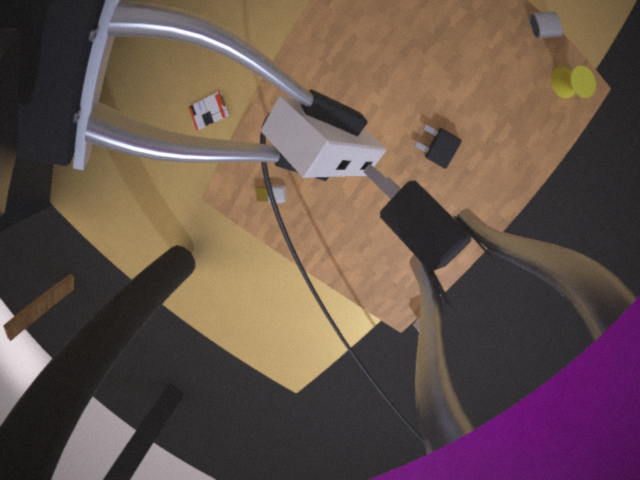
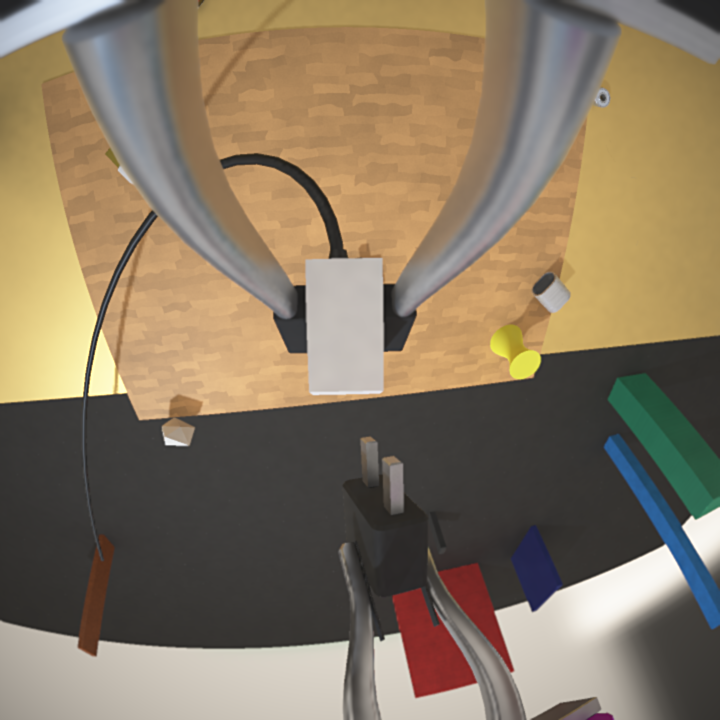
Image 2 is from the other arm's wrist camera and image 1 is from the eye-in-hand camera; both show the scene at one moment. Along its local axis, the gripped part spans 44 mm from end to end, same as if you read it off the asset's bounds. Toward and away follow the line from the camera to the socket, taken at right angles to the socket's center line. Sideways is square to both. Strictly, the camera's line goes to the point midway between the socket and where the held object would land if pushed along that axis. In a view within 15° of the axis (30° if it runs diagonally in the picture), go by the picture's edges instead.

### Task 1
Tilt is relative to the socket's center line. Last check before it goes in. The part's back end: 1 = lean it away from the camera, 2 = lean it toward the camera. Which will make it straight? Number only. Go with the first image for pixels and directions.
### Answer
1

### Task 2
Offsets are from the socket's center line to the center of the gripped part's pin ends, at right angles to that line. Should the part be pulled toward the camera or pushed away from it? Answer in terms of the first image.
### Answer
pushed

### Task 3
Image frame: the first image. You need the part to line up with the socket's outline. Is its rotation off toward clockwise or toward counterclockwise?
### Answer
It's off toward clockwise.

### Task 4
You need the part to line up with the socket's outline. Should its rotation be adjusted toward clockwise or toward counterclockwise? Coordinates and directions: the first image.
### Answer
It should be adjusted toward counterclockwise.
